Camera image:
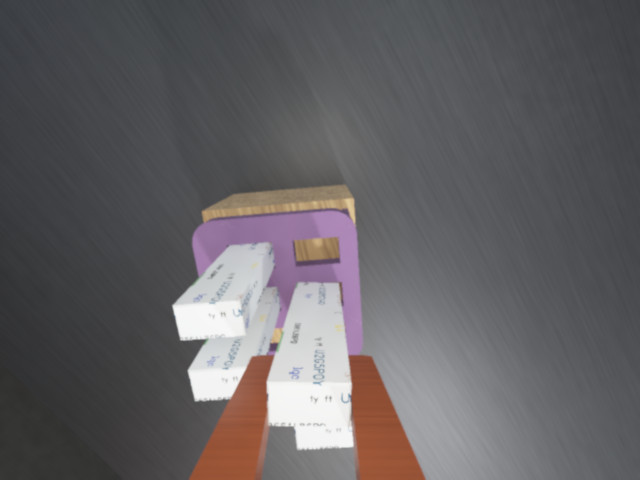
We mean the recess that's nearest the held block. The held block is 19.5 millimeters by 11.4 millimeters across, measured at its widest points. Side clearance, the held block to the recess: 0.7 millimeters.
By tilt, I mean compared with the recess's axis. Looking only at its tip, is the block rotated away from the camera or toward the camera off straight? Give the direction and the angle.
Away from the camera, 7°
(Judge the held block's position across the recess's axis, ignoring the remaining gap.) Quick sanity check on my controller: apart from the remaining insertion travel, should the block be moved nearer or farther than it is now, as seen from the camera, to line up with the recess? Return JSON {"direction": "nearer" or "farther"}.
{"direction": "farther"}
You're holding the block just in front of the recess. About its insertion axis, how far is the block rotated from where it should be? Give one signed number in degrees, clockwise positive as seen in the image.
+5°
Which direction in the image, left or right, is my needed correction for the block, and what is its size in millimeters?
Right, 1.4 mm
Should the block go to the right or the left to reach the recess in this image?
The right
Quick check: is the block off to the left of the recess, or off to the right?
It's off to the left.
